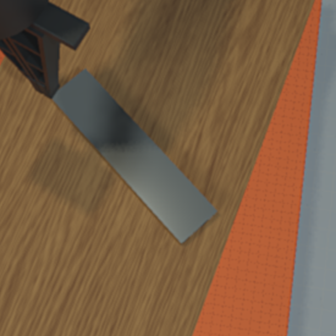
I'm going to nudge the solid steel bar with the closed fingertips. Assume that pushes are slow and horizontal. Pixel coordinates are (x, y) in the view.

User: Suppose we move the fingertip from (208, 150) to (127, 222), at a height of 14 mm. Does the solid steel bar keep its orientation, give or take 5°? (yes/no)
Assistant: no
